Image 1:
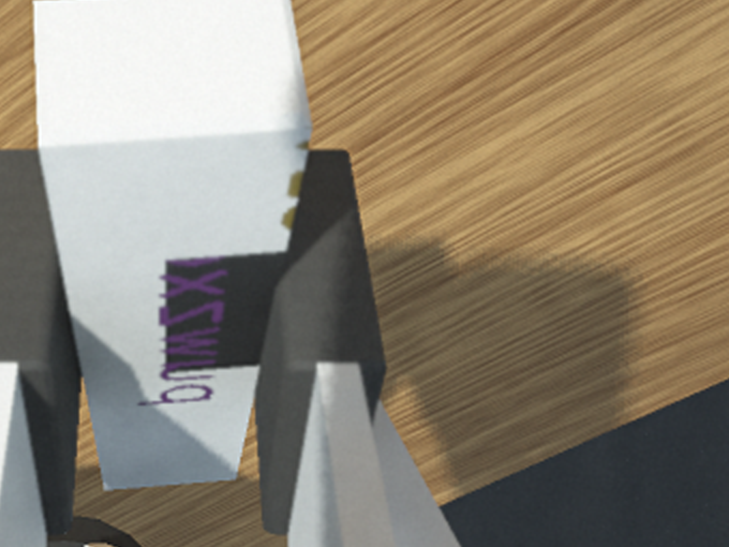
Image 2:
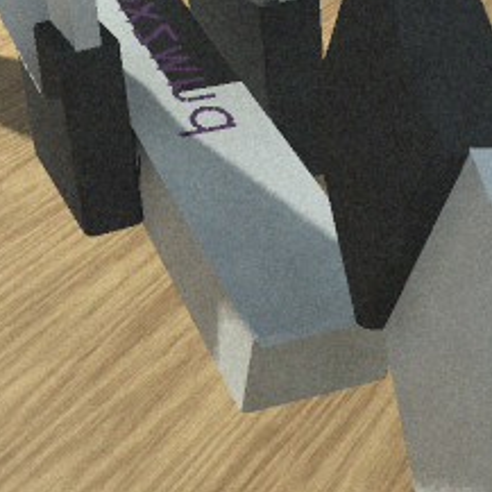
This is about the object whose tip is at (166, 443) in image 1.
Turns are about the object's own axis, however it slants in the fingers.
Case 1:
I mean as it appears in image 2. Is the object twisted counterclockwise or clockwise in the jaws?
Clockwise

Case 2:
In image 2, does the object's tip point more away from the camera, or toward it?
Toward

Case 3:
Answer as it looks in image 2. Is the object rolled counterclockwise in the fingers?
No

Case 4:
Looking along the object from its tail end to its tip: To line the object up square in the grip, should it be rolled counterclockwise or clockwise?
Clockwise

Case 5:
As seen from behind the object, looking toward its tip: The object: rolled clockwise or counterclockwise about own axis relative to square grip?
Counterclockwise
